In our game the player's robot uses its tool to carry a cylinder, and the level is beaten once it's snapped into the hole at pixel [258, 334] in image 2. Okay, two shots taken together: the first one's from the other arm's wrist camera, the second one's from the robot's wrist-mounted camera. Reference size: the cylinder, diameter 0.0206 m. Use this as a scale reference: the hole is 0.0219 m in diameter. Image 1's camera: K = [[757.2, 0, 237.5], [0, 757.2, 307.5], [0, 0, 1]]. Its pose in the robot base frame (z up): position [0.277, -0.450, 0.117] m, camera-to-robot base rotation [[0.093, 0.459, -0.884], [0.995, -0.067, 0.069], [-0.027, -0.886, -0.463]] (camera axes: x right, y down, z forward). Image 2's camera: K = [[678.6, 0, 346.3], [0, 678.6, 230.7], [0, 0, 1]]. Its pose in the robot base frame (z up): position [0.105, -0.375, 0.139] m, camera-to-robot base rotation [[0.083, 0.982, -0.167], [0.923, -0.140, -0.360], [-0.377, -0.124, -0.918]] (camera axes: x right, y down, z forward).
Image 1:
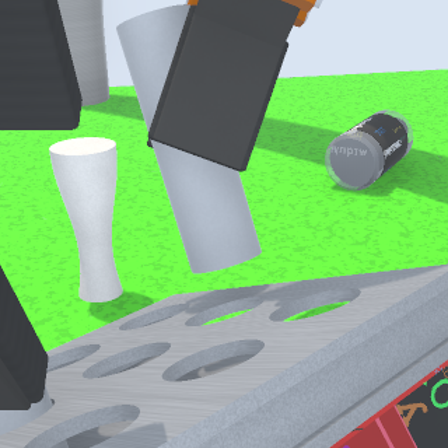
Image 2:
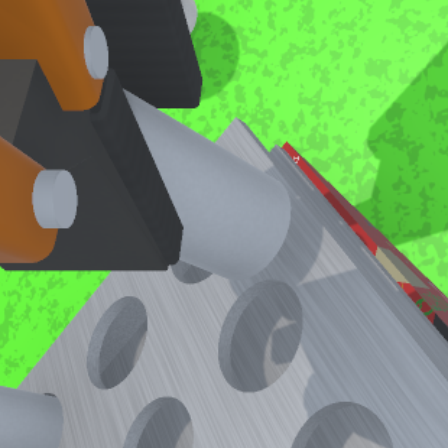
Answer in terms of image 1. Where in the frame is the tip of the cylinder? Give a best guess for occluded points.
(226, 261)

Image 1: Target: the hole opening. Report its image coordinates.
(224, 311)

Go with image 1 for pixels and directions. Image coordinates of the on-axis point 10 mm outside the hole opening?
(213, 275)

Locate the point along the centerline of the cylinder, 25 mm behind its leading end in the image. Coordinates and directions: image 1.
(200, 175)

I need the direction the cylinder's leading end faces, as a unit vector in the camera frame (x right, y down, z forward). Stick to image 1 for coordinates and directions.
[0.28, 0.93, 0.22]

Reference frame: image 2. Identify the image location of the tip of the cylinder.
(248, 227)

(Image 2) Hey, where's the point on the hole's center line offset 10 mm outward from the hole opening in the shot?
(220, 320)

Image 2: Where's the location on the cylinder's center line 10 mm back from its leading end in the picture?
(208, 207)

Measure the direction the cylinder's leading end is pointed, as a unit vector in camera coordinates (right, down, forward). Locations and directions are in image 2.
[0.59, 0.34, 0.73]

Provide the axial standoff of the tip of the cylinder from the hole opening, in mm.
10.1

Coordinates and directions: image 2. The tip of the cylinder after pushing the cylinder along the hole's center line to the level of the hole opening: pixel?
(284, 246)

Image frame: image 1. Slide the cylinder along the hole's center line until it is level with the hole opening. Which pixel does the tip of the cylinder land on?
(237, 295)

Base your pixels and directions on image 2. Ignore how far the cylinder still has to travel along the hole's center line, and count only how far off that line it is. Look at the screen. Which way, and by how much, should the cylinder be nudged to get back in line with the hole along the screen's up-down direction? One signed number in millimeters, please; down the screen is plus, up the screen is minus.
+17.4 mm

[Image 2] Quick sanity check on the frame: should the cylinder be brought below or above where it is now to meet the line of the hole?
Below

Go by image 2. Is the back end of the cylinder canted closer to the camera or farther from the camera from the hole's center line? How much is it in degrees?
2° closer

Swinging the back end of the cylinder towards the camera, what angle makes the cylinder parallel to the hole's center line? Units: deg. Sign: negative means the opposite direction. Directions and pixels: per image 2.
-2
